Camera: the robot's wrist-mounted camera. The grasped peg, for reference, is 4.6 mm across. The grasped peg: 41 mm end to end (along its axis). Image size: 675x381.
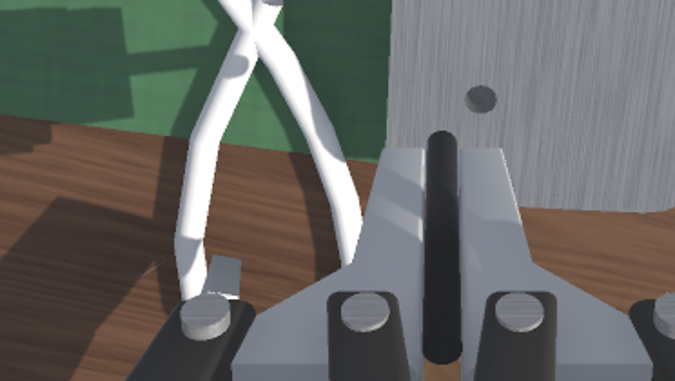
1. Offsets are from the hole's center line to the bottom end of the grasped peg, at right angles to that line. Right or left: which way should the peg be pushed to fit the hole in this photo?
It should be pushed to the right.
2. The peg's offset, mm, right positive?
-6.6 mm
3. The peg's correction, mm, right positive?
6.6 mm
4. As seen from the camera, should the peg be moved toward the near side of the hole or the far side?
far
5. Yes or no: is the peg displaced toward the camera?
Yes
